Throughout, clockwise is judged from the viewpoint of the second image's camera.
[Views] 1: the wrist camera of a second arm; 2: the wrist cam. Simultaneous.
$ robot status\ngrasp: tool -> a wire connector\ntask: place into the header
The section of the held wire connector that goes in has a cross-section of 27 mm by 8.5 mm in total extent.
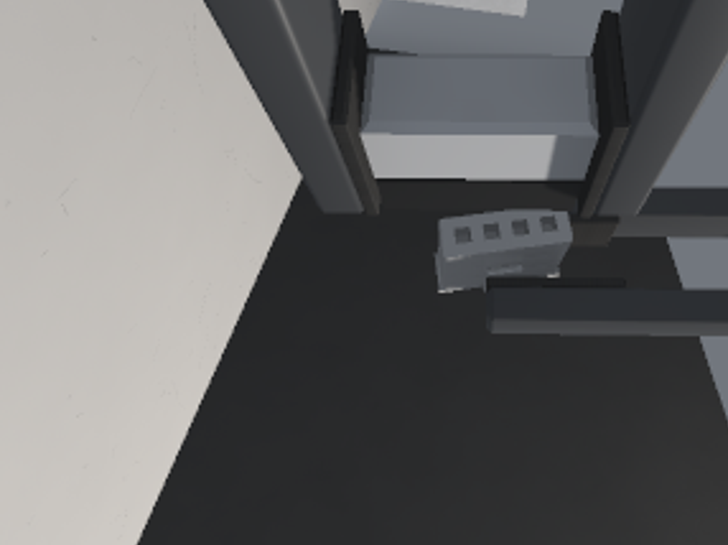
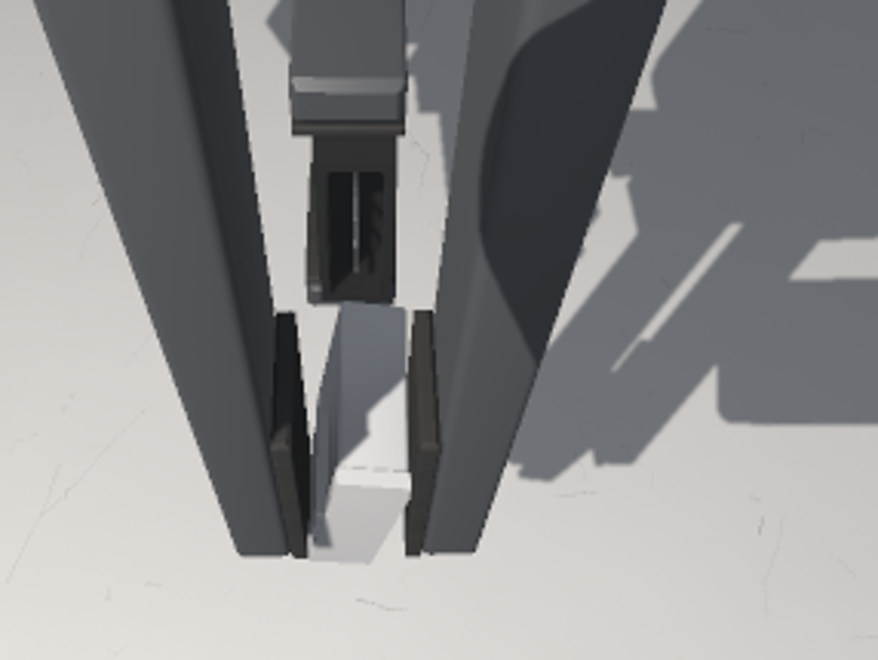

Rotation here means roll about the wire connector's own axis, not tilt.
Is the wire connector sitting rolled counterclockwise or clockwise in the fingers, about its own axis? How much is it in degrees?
Clockwise, 10°

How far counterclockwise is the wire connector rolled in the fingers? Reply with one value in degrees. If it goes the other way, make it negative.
-10
